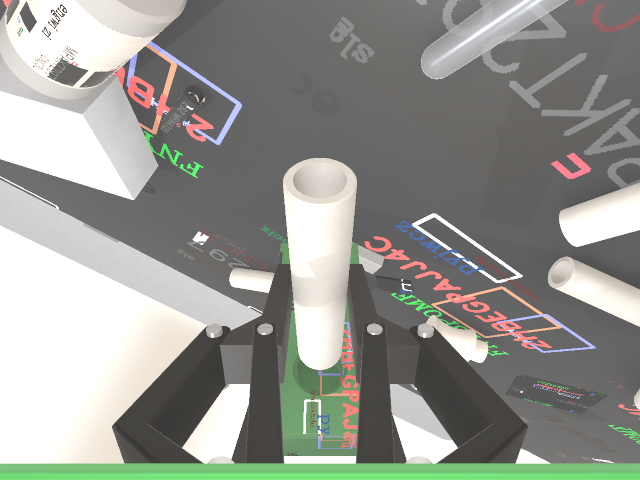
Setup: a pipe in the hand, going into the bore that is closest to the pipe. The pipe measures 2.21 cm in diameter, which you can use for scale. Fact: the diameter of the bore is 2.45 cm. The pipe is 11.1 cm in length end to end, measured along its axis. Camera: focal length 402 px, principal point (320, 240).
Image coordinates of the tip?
(319, 348)
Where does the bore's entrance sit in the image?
(319, 368)
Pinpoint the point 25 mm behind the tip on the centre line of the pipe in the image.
(319, 324)
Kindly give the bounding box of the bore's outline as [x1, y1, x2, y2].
[296, 347, 343, 391]
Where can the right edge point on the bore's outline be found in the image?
(343, 368)
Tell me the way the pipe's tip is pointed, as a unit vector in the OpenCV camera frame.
[0.00, 0.66, 0.75]
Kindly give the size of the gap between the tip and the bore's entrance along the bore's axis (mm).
14
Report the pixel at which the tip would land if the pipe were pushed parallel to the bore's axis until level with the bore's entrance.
(319, 361)
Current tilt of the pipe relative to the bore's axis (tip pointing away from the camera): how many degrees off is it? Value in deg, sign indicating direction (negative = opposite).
0
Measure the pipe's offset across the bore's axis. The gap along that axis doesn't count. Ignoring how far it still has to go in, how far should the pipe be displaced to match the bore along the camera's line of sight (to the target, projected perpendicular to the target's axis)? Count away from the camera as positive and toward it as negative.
-4 mm
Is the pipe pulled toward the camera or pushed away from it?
pushed
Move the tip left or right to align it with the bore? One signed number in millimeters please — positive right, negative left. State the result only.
0
